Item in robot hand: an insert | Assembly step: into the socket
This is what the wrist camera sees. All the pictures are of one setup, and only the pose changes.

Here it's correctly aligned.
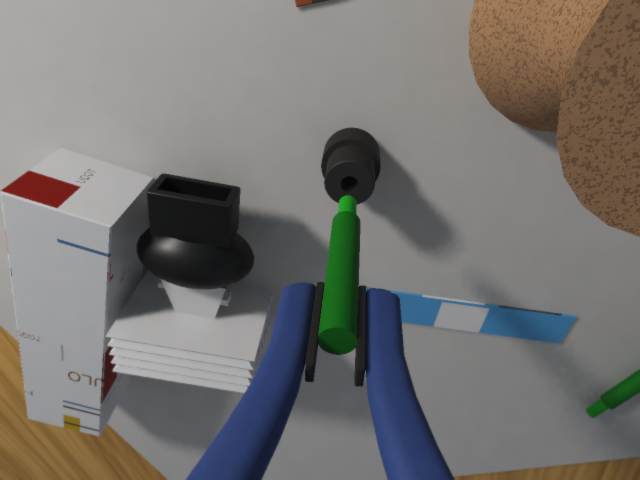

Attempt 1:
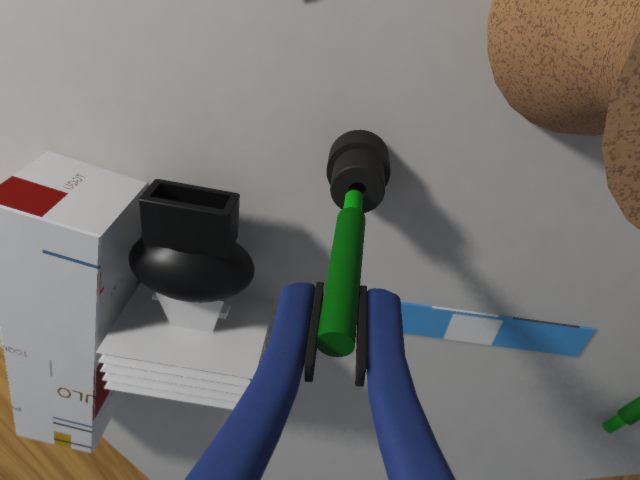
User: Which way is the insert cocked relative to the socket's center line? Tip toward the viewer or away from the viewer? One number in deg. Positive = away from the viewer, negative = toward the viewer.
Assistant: -3

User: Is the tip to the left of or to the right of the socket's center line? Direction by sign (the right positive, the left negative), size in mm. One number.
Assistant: -1

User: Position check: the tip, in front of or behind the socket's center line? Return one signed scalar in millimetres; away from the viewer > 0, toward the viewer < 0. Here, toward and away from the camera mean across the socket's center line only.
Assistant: 1

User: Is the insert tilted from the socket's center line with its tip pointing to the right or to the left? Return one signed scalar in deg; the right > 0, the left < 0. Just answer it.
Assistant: 2

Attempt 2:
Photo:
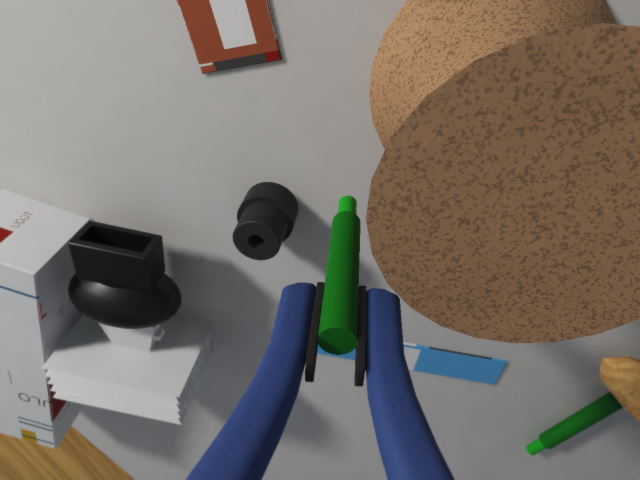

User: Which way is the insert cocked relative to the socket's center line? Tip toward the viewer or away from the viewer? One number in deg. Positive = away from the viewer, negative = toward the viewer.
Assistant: 2

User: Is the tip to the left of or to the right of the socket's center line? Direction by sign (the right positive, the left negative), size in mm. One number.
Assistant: 23

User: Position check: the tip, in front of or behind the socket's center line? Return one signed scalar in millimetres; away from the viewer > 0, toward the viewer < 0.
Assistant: -26

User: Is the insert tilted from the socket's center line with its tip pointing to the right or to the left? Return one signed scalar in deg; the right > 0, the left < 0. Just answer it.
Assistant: -3

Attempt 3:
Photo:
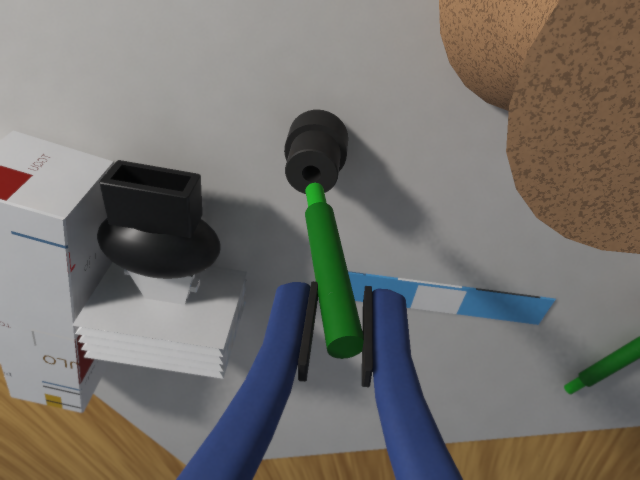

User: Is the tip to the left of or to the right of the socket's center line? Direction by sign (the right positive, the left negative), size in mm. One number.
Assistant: 2

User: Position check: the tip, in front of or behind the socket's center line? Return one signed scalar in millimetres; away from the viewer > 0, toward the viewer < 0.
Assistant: 0

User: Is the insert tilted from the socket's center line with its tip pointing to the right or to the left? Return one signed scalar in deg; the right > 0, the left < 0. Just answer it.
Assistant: -13

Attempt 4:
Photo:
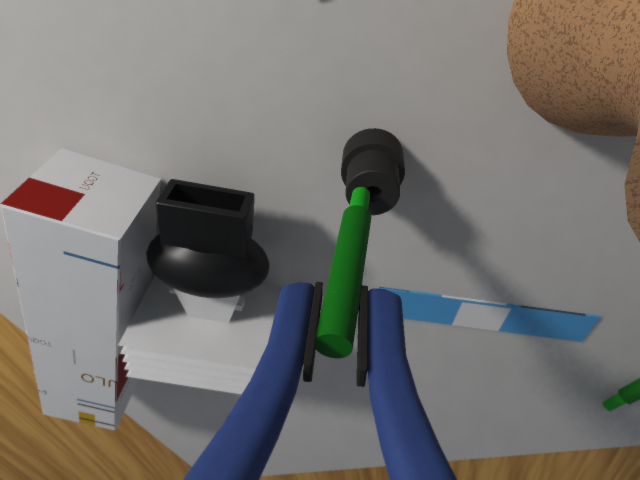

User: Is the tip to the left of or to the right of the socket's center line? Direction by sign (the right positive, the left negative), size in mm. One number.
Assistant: -3

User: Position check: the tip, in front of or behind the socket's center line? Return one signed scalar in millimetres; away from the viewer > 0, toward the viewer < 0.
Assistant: -1

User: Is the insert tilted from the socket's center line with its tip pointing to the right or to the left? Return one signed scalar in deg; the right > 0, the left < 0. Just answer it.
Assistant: 5
